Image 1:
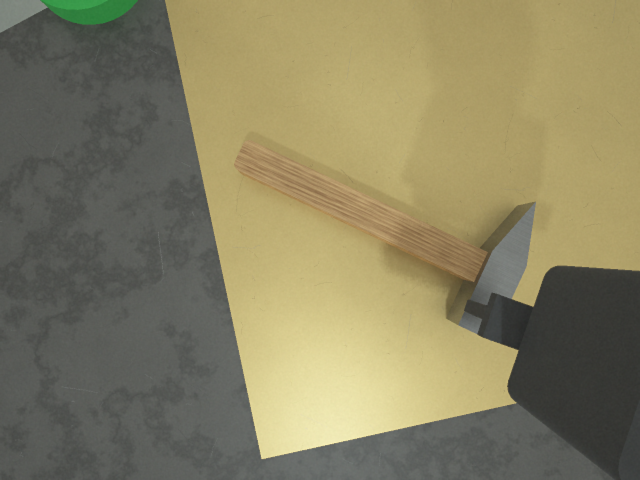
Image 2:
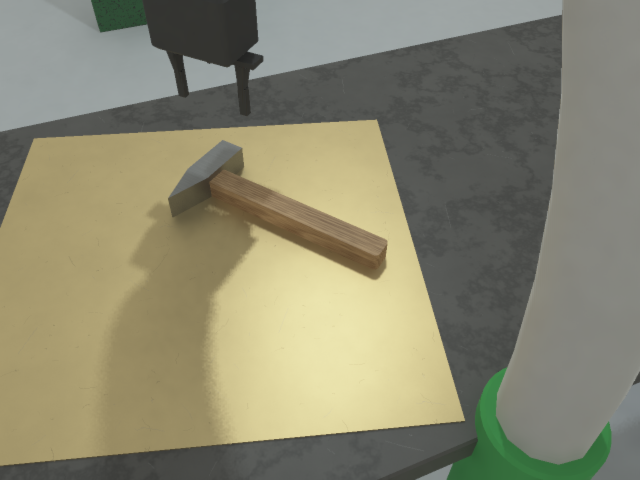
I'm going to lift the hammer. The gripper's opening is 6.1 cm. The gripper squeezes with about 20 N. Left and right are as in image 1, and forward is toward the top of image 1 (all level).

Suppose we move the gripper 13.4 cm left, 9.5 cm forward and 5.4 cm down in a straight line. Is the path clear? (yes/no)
yes
